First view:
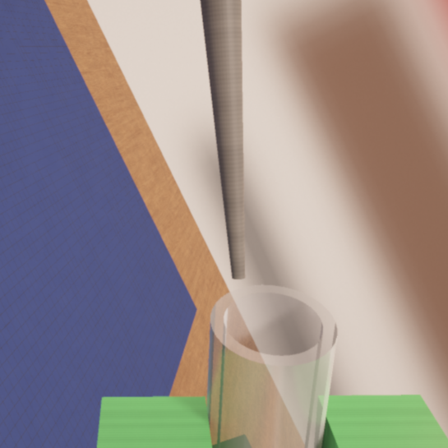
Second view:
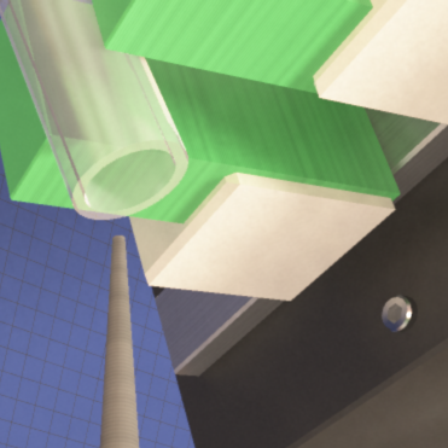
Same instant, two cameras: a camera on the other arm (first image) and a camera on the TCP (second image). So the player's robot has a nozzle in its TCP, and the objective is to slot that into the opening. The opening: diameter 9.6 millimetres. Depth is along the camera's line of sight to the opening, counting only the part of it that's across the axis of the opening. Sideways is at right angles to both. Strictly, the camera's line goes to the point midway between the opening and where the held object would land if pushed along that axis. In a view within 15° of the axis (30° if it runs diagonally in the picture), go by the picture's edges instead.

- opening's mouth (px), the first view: [273, 322]
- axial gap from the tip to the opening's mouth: 4.5 mm
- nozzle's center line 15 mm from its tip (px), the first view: [228, 122]
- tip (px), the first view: [238, 277]

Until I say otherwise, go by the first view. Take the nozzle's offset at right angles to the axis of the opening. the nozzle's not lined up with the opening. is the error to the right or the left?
to the left

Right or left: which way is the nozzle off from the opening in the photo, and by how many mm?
Left, 3.6 mm
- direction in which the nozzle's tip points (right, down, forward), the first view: [0.07, 0.99, 0.09]
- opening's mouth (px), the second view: [130, 181]

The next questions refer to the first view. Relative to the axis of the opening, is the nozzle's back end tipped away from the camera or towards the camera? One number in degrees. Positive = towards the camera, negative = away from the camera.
-18

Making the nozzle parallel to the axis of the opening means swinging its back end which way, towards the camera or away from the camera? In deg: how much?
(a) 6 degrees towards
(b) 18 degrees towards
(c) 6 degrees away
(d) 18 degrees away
b
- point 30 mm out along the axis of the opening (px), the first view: [301, 16]
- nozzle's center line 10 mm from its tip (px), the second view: [118, 322]
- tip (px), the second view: [118, 239]

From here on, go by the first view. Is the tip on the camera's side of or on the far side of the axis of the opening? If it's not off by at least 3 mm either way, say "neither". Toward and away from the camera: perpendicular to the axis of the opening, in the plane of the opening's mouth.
neither

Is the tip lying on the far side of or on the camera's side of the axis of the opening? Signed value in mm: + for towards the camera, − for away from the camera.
-0.4
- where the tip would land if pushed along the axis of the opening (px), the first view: [236, 315]
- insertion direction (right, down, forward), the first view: [0.00, 0.91, 0.41]
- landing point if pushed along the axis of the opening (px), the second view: [104, 203]

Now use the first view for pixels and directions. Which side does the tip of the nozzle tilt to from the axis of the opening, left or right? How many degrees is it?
8 degrees right

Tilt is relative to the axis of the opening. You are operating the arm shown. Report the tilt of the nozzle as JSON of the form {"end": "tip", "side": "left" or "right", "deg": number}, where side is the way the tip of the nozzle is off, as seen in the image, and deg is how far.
{"end": "tip", "side": "right", "deg": 8}
